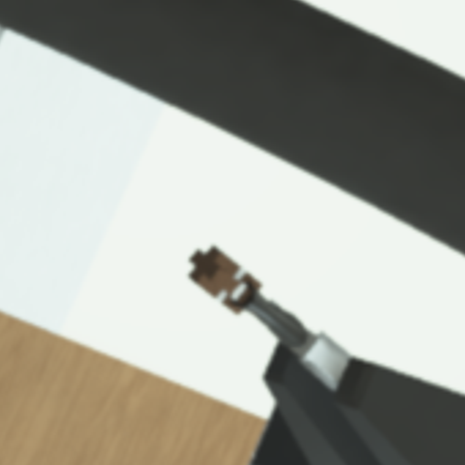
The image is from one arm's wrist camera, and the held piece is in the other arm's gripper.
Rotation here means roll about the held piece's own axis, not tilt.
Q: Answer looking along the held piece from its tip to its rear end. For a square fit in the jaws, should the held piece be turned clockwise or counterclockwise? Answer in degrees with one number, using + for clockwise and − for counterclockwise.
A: -19
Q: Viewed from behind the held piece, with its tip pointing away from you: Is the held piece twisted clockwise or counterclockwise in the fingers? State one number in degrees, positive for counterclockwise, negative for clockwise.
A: +19
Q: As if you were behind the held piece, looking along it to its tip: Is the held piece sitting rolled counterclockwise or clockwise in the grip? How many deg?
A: Counterclockwise, 19 degrees
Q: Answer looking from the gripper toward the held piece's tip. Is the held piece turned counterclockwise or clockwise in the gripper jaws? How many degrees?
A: Counterclockwise, 19 degrees
